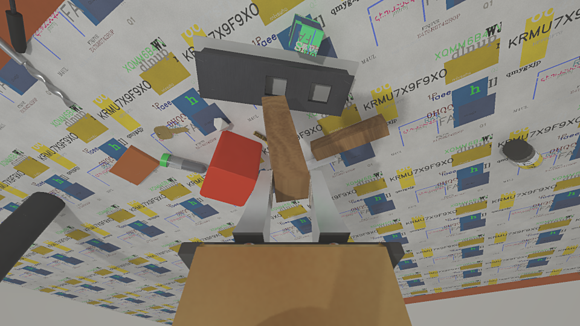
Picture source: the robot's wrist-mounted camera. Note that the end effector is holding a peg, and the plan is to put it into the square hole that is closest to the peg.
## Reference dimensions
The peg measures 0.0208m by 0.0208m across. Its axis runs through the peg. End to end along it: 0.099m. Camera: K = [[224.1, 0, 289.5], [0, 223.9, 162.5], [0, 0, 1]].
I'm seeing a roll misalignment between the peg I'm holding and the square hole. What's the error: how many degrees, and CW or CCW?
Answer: 9° CCW

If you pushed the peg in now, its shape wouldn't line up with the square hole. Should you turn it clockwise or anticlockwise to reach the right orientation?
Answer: Turn it clockwise.

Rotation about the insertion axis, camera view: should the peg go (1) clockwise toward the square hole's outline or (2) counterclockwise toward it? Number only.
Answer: 1

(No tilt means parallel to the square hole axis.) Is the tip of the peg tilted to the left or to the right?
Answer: The tip is tilted to the left.
